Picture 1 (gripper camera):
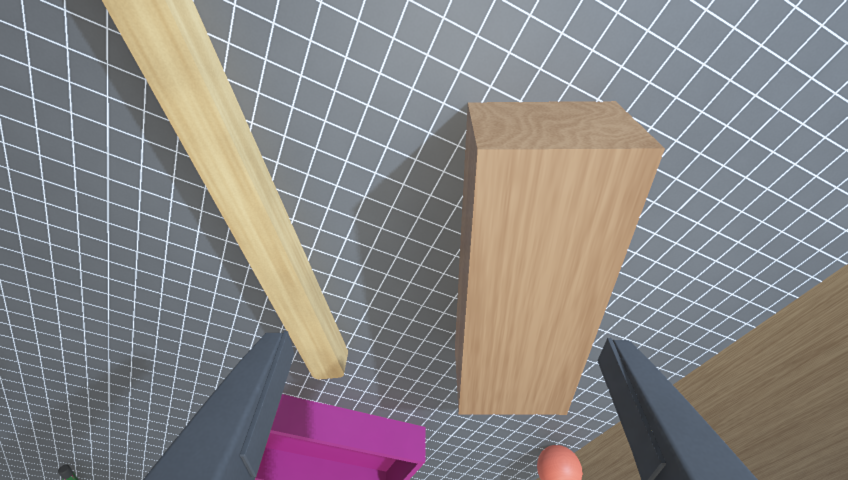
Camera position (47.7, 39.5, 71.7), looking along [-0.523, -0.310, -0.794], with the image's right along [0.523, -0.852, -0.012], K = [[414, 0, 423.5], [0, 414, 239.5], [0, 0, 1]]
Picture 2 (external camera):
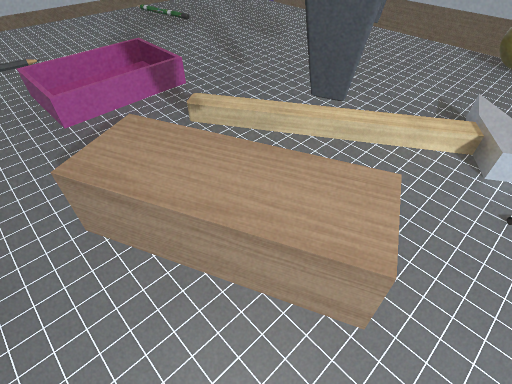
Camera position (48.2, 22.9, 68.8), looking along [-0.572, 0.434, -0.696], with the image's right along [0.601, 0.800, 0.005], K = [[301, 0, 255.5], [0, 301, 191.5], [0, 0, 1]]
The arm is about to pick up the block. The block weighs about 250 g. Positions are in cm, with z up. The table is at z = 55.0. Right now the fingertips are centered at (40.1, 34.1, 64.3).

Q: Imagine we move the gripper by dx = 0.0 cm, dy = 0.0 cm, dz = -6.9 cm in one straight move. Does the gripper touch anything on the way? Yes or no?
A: Yes

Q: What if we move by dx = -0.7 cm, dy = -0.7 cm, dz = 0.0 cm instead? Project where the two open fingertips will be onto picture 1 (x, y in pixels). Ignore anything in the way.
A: (305, 363) and (600, 369)

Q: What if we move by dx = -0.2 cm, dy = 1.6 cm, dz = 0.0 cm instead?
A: (232, 326) and (552, 333)
